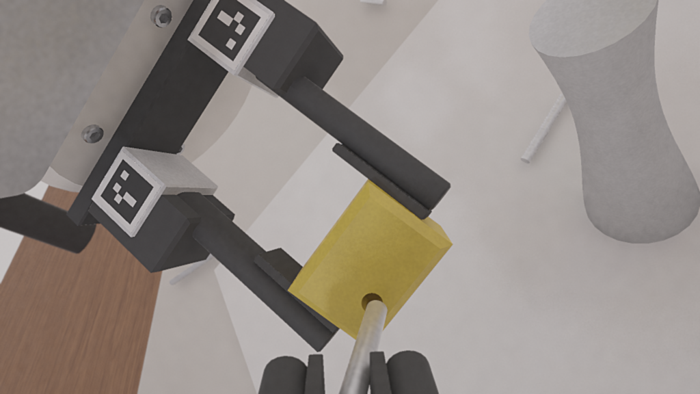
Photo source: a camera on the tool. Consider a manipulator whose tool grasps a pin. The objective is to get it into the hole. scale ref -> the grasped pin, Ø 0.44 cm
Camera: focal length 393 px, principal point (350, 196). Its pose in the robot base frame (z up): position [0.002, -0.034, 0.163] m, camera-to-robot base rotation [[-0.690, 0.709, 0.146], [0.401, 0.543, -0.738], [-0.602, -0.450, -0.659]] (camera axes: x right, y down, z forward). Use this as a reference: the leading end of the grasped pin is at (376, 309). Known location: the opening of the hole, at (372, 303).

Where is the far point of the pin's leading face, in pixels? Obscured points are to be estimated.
(376, 318)
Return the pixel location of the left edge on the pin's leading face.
(366, 307)
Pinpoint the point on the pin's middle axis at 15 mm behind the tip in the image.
(362, 359)
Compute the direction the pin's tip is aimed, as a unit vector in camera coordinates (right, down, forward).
[0.23, -0.32, 0.92]
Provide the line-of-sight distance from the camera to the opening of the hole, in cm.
8.9 cm
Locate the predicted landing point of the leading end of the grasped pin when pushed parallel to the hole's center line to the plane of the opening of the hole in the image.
(377, 303)
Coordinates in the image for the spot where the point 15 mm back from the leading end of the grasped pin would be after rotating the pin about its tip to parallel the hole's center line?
(375, 345)
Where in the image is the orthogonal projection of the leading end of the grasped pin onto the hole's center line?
(371, 309)
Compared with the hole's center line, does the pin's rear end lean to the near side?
No
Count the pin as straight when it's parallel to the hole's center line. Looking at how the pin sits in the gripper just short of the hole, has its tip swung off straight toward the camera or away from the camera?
Its tip has swung 12° toward the camera.
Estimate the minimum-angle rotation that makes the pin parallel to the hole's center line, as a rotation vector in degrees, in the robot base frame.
[2, -9, 11]
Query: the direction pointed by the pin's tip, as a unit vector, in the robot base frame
[-0.25, -0.76, -0.60]
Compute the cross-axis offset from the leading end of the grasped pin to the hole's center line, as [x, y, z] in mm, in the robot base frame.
[0.7, -0.5, 0.6]
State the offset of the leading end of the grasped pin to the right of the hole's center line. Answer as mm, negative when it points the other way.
1.1
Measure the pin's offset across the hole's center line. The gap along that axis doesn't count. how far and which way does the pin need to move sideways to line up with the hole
1.1 mm left
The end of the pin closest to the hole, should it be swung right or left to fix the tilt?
It should be swung left.
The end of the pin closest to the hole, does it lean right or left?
It leans right.
